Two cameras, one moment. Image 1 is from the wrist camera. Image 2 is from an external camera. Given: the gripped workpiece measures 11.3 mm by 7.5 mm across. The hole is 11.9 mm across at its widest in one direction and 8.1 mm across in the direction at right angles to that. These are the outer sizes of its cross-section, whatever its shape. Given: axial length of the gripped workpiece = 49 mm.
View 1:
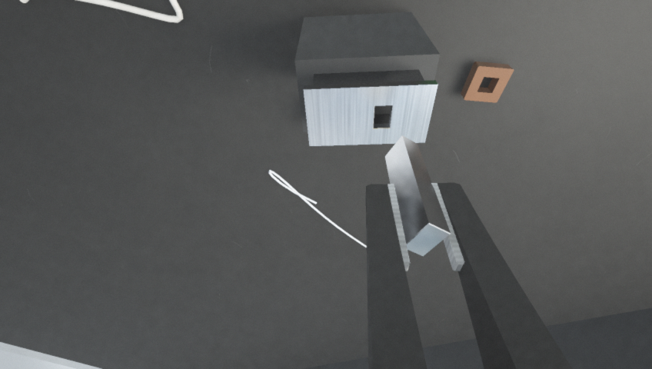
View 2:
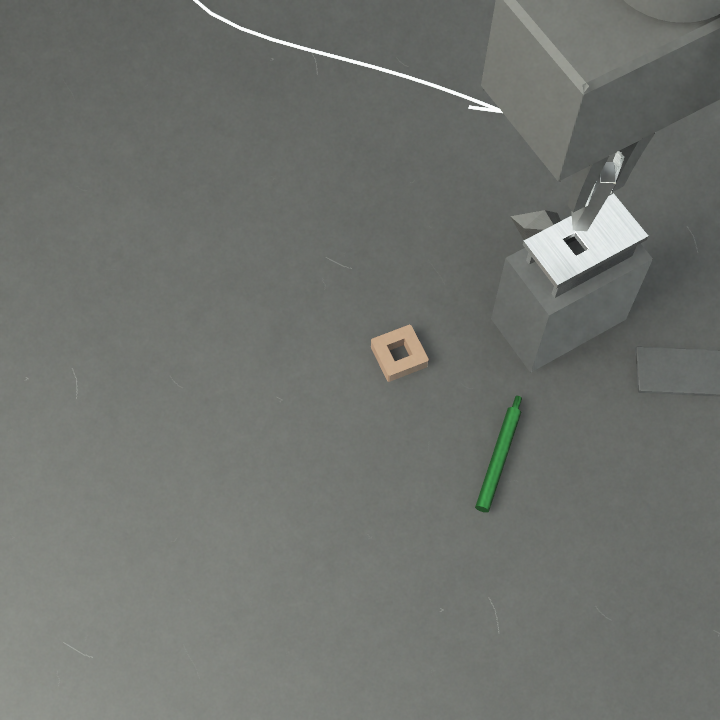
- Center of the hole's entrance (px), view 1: (382, 117)
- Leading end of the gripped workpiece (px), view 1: (400, 149)
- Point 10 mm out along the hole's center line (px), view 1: (385, 129)
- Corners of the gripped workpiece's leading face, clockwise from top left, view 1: (402, 134), (417, 143), (399, 163), (384, 156)
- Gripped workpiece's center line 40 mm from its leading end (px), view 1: (420, 219)
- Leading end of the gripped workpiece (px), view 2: (579, 221)
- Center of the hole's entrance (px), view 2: (575, 243)
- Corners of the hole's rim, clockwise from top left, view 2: (562, 238), (575, 232), (588, 248), (576, 255)
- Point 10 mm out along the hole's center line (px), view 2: (579, 233)
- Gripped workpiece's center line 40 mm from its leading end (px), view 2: (602, 181)
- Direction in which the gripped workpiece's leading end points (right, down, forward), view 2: [-0.11, 0.37, 0.92]
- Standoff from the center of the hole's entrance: 26.0 mm
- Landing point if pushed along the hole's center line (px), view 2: (570, 248)
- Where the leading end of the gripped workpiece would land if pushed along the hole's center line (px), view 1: (391, 115)
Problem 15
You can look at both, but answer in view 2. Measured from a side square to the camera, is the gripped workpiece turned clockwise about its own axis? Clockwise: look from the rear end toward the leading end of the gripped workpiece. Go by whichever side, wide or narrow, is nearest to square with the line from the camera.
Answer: No
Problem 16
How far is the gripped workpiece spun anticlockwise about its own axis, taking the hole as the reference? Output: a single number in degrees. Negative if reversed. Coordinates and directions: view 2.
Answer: -31.3
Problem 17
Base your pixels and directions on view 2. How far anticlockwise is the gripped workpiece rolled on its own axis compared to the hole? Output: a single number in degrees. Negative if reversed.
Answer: -31.3
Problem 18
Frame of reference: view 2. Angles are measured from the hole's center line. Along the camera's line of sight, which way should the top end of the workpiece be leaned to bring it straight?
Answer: Away from the camera
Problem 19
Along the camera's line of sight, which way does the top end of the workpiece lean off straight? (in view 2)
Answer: Toward the camera
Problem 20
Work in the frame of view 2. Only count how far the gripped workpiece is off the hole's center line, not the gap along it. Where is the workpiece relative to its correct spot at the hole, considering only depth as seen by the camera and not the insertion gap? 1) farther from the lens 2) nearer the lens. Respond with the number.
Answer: 2
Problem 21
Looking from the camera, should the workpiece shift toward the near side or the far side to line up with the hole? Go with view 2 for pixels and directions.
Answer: Far side
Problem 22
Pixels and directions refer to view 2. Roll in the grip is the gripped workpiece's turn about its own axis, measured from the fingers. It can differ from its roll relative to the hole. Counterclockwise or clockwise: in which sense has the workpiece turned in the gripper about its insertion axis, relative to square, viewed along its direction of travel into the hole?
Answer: Clockwise
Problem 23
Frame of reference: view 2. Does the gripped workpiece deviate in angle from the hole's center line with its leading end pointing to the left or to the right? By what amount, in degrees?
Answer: Left, 6.5°
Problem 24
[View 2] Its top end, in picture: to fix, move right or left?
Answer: left
